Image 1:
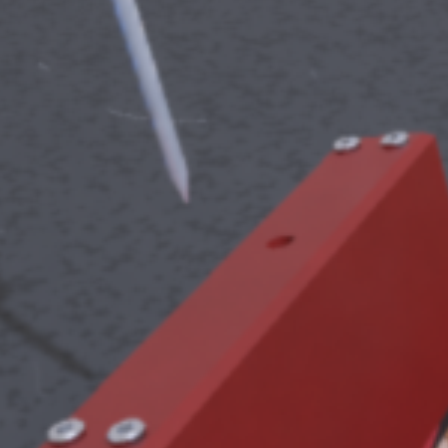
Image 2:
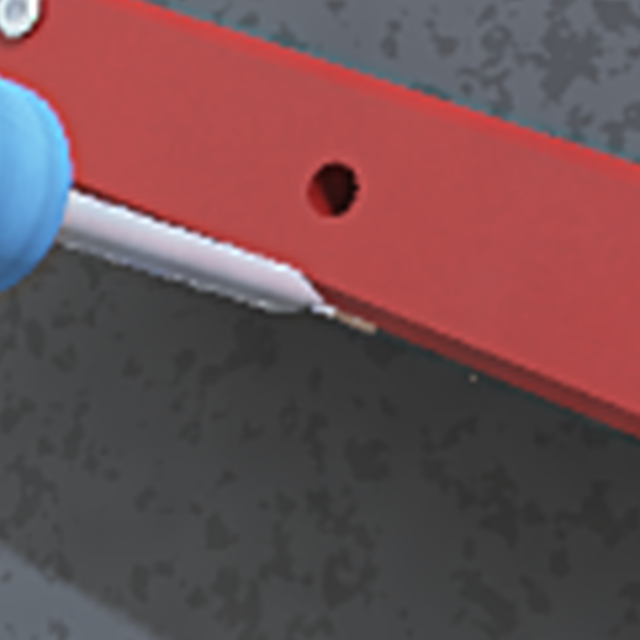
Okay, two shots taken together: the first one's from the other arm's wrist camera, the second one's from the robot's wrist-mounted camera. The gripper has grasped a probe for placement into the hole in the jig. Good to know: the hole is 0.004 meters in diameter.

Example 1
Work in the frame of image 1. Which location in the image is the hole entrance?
(280, 241)

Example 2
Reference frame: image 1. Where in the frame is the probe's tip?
(186, 202)

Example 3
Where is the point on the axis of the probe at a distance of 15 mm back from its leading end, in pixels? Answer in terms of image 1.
(152, 95)

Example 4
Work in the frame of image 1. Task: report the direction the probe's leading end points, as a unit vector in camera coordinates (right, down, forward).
[0.25, 0.91, 0.34]

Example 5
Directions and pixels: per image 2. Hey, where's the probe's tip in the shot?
(318, 301)

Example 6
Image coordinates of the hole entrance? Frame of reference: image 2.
(332, 189)

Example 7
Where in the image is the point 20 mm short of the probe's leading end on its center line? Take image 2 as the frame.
(145, 244)

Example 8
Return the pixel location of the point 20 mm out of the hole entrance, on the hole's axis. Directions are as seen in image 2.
(179, 124)

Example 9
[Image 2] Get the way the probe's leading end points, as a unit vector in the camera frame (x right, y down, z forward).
[0.56, 0.23, 0.79]

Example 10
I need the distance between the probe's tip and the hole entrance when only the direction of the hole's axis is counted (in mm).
10.1

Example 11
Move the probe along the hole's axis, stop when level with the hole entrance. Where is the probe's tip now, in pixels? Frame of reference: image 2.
(390, 324)

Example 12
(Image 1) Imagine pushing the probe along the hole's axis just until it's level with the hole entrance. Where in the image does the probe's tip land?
(208, 271)

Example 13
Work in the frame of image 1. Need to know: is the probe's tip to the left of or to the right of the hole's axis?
Left

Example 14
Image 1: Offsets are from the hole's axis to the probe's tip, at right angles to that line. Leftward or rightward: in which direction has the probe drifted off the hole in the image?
Leftward

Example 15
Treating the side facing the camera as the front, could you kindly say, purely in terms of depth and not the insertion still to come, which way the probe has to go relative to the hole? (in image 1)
Toward the back

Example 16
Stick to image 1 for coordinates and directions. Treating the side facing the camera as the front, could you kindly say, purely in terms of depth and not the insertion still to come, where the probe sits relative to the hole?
In front of it

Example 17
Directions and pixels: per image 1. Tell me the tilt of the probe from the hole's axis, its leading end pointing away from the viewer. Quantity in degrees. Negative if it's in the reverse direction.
0
